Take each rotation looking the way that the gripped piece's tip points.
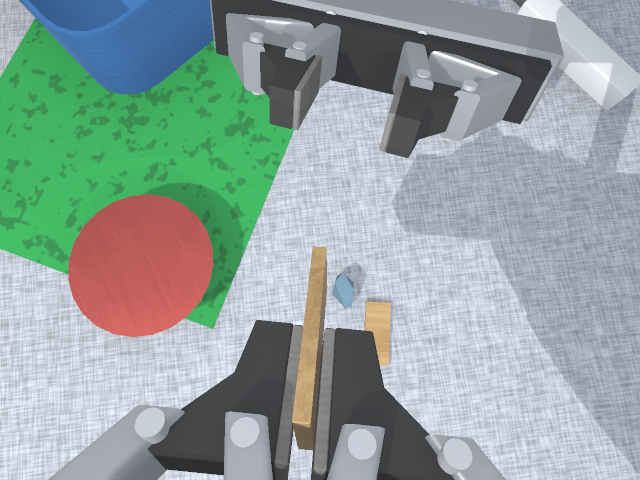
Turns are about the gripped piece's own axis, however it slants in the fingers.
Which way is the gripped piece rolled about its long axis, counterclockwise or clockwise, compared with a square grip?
Counterclockwise

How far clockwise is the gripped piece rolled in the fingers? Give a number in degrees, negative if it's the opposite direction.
-5
